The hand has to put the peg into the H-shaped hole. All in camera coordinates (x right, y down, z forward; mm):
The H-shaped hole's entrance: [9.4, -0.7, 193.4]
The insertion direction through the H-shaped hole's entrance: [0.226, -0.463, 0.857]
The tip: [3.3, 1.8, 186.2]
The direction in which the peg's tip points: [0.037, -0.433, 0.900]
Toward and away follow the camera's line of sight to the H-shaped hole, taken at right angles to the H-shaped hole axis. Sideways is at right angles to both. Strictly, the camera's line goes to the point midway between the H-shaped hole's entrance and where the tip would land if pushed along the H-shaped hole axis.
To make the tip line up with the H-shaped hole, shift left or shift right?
Right

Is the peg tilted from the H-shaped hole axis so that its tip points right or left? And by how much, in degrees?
9 degrees left

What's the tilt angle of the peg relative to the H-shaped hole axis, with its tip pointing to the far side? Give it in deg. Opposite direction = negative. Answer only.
6
